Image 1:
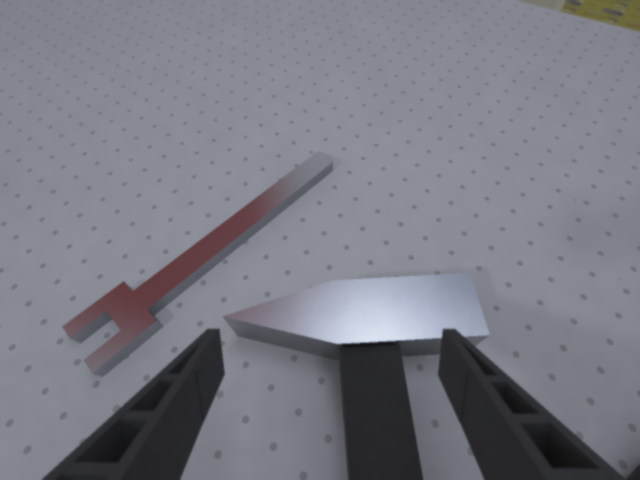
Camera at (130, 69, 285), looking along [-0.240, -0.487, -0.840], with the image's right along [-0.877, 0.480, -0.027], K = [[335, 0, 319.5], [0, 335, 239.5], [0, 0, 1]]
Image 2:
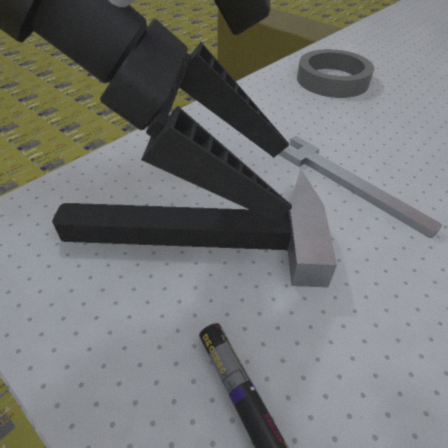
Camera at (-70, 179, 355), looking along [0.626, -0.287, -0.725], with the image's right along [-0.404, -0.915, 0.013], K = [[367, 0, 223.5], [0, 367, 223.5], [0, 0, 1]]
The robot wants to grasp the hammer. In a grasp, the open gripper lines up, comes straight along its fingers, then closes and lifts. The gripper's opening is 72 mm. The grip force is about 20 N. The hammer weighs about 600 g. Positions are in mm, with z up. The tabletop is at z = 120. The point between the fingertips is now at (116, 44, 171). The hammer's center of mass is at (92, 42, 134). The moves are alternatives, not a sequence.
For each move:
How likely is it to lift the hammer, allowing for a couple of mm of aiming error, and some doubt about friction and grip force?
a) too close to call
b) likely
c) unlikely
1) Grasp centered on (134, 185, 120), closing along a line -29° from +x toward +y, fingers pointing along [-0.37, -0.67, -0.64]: c
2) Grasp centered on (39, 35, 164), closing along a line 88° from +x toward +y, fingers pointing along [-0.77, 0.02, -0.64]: c
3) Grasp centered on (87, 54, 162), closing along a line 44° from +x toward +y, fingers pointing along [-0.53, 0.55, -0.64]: c
